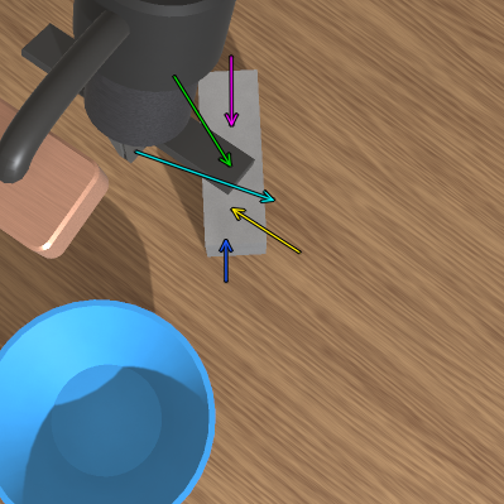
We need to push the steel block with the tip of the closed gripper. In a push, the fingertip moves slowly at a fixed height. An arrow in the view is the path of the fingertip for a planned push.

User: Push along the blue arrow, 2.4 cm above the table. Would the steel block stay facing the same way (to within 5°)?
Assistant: Yes
